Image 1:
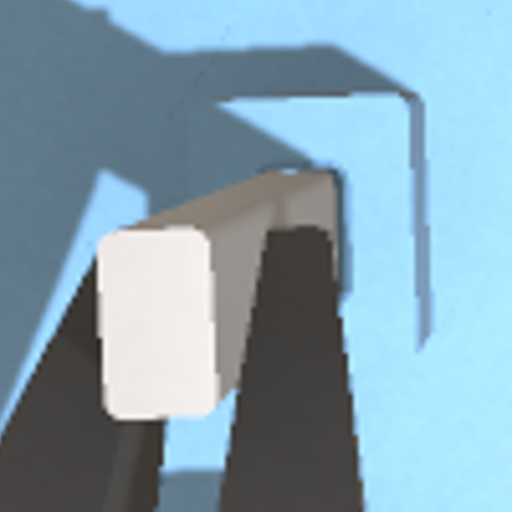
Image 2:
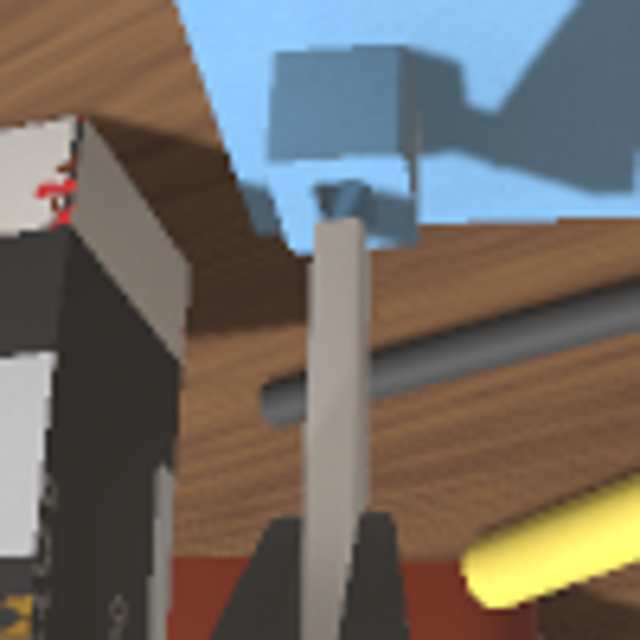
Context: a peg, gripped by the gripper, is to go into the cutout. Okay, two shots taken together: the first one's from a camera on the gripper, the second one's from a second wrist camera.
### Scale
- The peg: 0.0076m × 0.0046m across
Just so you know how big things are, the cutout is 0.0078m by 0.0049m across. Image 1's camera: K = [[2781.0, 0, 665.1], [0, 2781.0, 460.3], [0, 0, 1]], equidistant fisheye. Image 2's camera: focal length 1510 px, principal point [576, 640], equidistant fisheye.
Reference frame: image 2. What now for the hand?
It's lined up and straight, so slide it straight in.
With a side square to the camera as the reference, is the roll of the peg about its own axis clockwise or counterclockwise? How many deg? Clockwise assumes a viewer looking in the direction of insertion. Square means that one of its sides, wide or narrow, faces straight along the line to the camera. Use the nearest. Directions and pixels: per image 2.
Can't tell exactly from this view: probably between 8° clockwise and 27° counterclockwise. A closer look or another angle would help.
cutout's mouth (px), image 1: [303, 234]
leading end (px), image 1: [296, 237]
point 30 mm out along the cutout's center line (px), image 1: [233, 277]
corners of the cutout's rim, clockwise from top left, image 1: [259, 169], [341, 166], [346, 298], [265, 301]
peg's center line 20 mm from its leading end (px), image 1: [250, 265]
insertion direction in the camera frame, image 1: [-0.02, -0.15, 0.99]
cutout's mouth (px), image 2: [344, 206]
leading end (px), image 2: [342, 240]
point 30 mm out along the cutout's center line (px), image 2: [335, 497]
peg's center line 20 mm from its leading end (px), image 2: [337, 433]
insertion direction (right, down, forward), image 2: [-0.04, -0.96, 0.28]
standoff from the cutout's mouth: 3.9 mm
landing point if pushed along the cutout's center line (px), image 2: [344, 206]
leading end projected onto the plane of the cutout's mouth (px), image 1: [303, 233]
